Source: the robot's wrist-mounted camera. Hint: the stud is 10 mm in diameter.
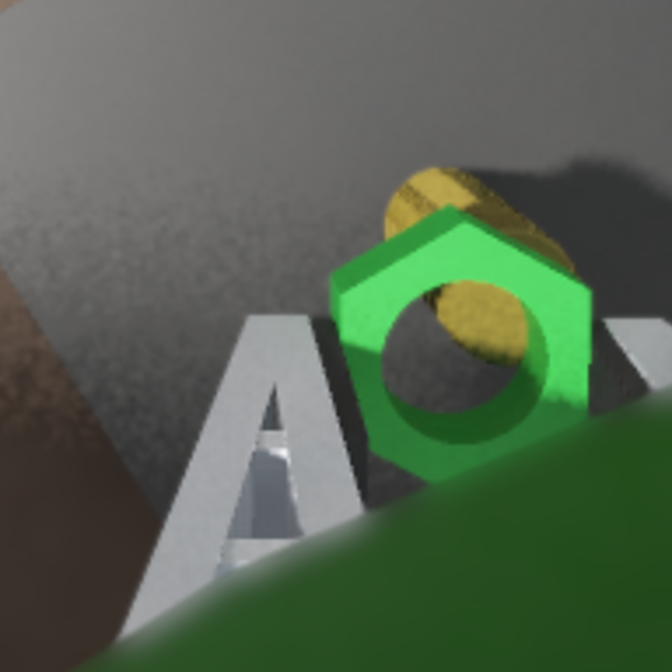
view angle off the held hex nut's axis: 14 degrees

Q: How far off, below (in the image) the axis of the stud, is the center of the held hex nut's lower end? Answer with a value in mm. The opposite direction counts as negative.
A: 2.5
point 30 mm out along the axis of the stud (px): (601, 394)
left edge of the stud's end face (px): (441, 299)
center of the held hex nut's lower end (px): (447, 336)
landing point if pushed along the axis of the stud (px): (447, 335)
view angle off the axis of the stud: 14 degrees

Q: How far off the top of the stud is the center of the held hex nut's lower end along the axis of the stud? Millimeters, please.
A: Unclear when looking along the axis: about 0 to 7 mm. A look from the side would help.
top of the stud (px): (511, 299)
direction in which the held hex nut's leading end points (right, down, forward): [0.00, -0.18, 0.98]
